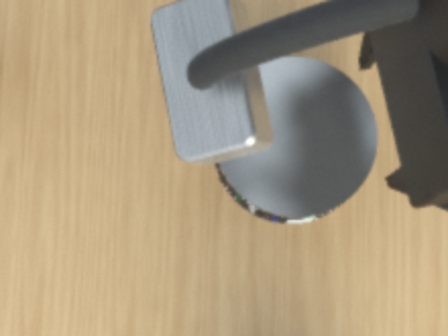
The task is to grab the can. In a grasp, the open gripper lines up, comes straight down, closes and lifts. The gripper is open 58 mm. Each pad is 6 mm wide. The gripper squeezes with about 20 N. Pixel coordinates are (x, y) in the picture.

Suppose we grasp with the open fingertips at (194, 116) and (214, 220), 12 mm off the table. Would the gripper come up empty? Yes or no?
Yes
